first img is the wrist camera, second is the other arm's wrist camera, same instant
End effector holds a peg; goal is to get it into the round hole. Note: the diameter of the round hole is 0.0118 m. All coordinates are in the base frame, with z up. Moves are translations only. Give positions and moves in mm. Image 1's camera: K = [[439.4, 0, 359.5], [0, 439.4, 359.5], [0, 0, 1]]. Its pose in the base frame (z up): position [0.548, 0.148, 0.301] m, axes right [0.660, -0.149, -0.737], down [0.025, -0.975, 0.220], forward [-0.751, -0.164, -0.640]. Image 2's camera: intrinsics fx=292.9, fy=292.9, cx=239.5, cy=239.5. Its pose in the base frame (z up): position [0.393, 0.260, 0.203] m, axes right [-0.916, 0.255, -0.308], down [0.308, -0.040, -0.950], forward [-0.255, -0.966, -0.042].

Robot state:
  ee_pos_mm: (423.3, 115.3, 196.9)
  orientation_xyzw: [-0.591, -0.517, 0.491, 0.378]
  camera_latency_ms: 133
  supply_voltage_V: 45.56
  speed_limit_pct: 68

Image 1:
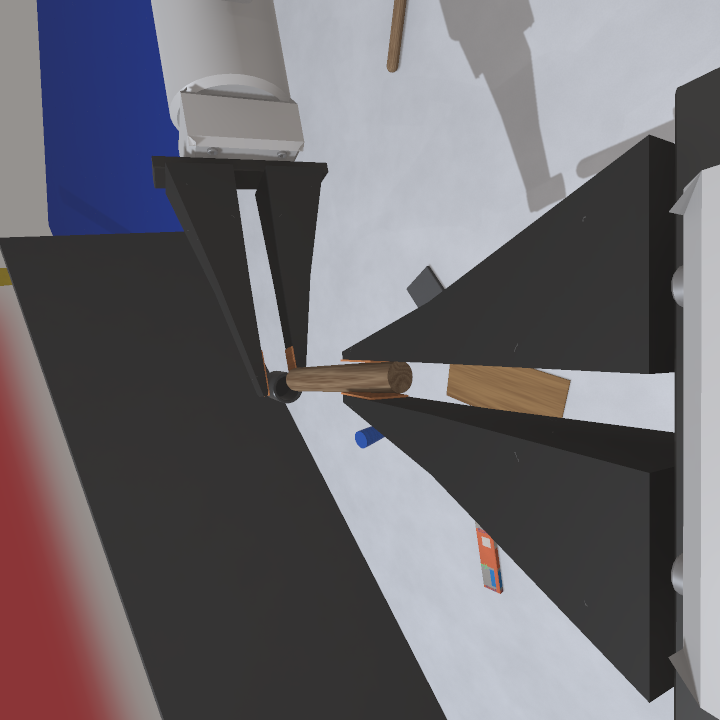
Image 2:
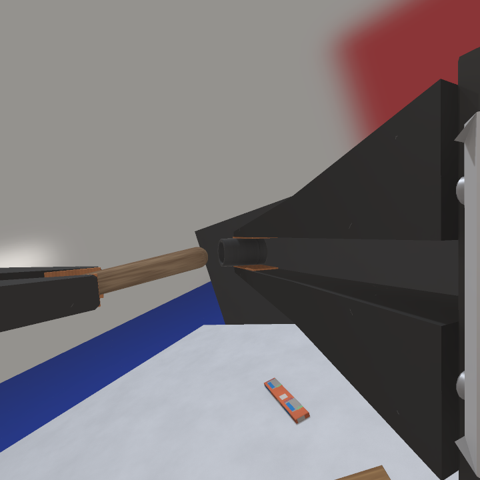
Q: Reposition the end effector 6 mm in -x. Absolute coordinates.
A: (417.3, 115.3, 196.9)
